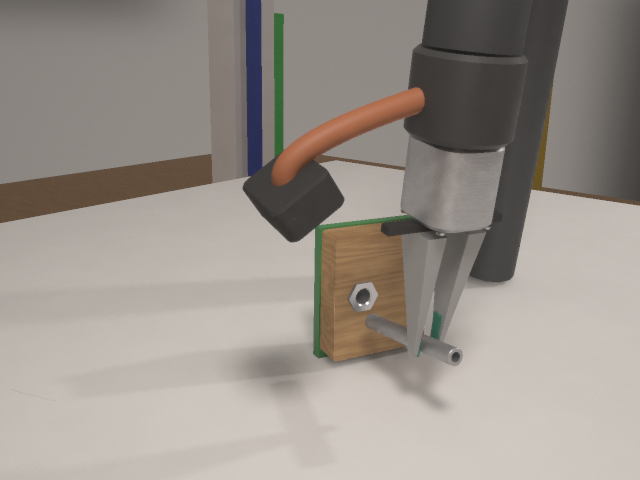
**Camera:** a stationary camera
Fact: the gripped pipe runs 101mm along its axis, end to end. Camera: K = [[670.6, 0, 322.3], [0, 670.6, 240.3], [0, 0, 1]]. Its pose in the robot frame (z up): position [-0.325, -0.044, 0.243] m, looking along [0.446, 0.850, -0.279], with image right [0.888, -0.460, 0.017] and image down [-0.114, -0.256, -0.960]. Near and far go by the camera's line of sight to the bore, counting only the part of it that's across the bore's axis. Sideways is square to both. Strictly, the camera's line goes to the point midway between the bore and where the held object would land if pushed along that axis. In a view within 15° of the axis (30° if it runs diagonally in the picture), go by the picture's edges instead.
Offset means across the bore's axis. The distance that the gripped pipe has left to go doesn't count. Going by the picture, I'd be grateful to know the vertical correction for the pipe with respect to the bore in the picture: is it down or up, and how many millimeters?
Up, 12.1 mm

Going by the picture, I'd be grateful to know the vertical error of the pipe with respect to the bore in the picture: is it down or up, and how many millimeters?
Down, 12.1 mm

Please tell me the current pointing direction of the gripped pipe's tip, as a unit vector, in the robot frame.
[0.00, 0.99, -0.14]

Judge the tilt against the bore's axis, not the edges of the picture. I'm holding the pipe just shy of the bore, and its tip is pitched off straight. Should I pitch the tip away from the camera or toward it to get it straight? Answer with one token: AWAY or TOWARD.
TOWARD

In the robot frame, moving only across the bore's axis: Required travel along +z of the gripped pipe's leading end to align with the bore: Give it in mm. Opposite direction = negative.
15.3

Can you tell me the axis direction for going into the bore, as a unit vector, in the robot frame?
[0.00, 1.00, 0.00]

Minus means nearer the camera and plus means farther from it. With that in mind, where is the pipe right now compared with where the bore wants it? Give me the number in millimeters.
+9.4 mm

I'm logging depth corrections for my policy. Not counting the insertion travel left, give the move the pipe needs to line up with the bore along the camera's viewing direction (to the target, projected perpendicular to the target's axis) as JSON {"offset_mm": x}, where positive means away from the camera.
{"offset_mm": -9.4}
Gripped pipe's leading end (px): [371, 321]
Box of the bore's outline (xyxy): [356, 289, 370, 304]
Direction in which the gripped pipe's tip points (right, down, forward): [-0.46, -0.12, 0.88]
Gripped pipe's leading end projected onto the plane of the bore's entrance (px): [363, 315]
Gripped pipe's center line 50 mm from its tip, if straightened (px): [409, 347]
